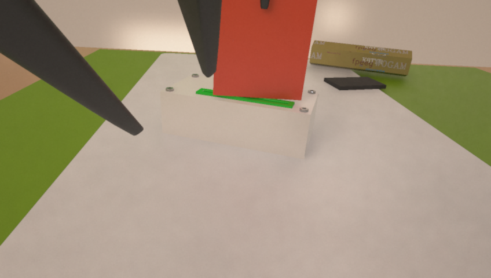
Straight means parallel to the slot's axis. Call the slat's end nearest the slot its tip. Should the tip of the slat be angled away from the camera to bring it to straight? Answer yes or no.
no
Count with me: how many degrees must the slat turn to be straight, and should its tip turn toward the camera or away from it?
2 degrees, toward the camera.
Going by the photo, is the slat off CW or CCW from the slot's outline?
It's off 18° CCW.
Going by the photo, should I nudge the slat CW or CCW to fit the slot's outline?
Nudge it 18° CW.
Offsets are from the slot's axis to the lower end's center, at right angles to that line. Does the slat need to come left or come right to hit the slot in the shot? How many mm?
Left, 9.9 mm
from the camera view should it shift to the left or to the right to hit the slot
to the left
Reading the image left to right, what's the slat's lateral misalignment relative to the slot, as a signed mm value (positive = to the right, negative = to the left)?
+9.9 mm
